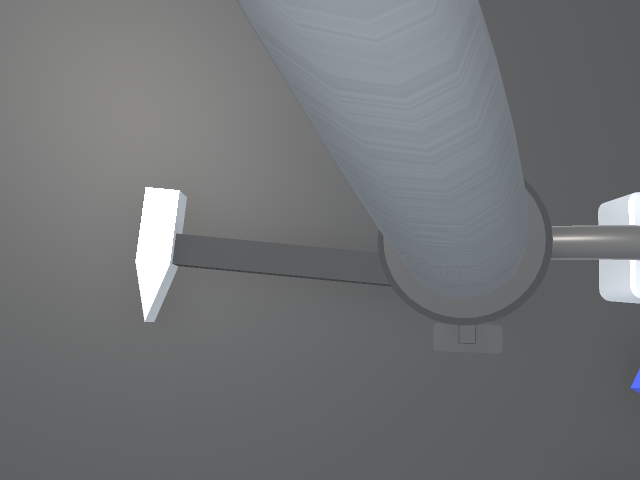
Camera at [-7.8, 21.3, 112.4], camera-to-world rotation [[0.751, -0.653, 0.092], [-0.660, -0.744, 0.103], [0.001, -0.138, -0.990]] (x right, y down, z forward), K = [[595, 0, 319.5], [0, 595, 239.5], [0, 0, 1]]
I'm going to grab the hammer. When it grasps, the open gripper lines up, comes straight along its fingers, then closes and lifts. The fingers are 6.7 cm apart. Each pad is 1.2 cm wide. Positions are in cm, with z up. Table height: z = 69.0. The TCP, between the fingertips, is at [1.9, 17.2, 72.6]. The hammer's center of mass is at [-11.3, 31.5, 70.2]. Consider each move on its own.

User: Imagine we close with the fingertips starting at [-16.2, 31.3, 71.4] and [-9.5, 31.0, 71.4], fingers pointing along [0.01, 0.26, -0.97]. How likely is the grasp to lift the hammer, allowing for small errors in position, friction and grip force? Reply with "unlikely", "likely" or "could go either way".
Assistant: could go either way

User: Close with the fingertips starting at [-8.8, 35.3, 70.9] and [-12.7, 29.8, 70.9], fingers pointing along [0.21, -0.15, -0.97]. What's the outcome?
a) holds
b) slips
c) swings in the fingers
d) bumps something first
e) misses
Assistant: b
